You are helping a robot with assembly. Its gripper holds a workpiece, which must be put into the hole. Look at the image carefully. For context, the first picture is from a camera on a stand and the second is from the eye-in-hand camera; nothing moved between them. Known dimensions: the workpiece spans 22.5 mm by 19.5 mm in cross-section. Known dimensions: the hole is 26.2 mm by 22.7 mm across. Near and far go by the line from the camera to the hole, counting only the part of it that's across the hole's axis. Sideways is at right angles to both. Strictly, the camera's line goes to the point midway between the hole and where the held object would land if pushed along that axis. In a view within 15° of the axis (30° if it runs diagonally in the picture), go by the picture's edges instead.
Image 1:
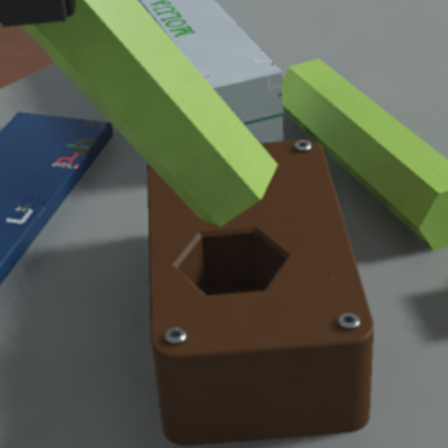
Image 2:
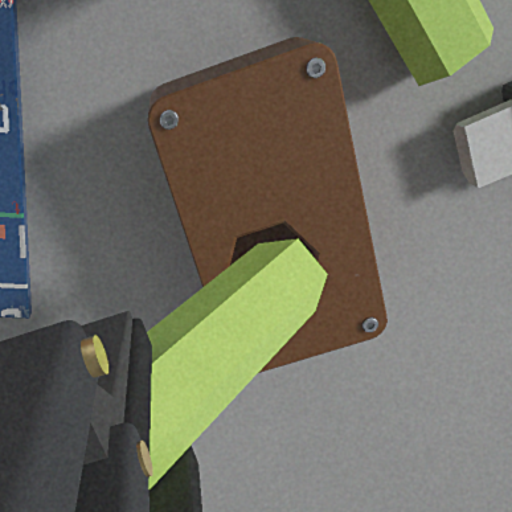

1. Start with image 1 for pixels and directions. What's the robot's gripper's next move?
Swing the workpiece's rear end 34° right and 4° to the near side, pivoting on its tip. Move the workpiece 2.4 mm left and 3.4 mm to the near side. Then slide it straight in.
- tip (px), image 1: [237, 191]
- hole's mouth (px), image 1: [231, 260]
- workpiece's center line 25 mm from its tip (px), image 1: [169, 115]
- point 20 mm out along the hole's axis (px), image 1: [226, 190]
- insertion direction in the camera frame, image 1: [0.09, 0.80, 0.59]
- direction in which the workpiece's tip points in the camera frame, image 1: [0.63, 0.66, 0.40]
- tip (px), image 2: [286, 277]
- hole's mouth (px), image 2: [270, 269]
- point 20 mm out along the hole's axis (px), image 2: [281, 296]
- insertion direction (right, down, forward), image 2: [-0.03, -0.49, 0.87]
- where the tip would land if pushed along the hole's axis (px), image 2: [276, 255]
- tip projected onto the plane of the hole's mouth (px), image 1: [241, 250]

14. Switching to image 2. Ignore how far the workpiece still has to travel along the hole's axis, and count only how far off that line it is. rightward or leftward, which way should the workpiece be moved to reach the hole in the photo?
leftward

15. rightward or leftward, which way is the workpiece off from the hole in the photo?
rightward
